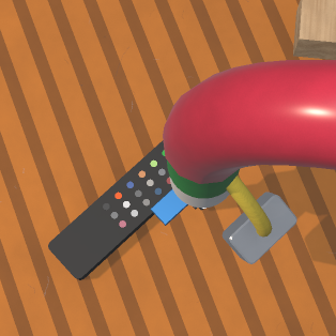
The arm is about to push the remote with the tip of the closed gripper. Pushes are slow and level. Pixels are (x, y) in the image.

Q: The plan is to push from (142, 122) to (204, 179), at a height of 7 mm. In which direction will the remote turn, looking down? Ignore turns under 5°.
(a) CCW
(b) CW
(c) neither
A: b
